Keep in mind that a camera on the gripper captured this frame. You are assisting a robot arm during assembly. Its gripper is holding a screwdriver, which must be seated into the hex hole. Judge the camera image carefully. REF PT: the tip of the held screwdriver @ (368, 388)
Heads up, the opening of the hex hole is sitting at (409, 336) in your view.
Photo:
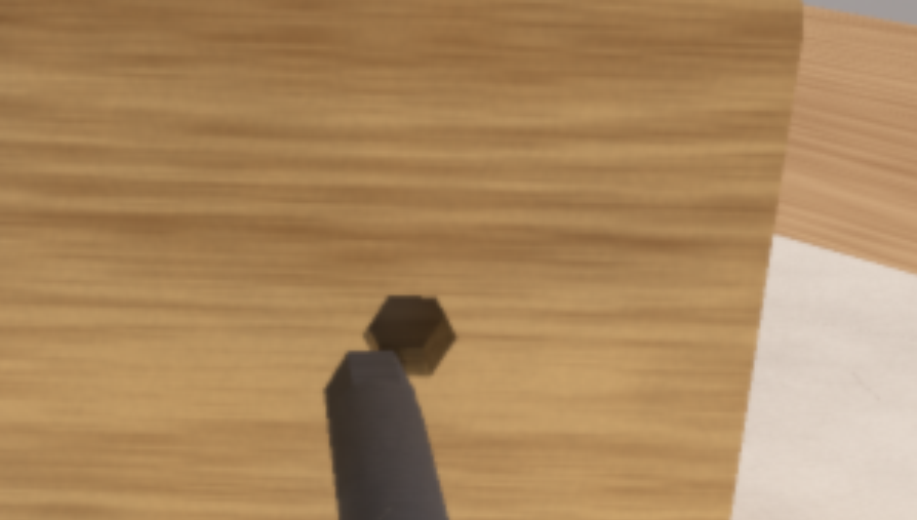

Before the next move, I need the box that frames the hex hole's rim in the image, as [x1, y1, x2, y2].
[364, 295, 454, 377]
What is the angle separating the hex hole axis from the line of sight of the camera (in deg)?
17
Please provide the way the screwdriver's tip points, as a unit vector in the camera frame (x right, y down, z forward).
[-0.01, -0.46, 0.89]
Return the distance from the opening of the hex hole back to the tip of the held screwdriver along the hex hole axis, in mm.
11.0
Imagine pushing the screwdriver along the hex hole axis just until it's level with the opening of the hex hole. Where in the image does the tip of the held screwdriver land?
(362, 351)
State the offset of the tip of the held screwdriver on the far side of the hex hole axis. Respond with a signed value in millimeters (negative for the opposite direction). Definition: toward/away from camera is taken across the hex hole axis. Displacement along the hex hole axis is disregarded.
0.4
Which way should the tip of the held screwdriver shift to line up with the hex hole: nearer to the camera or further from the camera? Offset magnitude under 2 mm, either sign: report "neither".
neither
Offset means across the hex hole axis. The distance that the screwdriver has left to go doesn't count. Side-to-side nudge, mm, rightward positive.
4.5 mm
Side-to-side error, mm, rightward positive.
-4.5 mm
